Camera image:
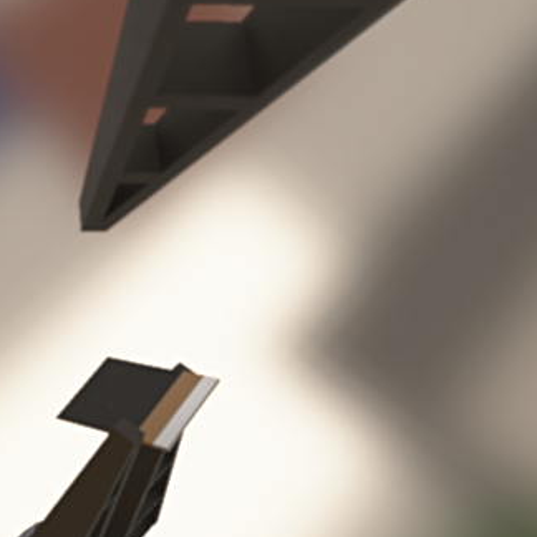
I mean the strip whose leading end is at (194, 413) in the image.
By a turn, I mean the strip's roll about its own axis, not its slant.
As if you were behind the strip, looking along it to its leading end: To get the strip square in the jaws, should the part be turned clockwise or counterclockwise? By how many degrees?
12° counterclockwise

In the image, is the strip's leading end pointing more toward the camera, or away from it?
toward
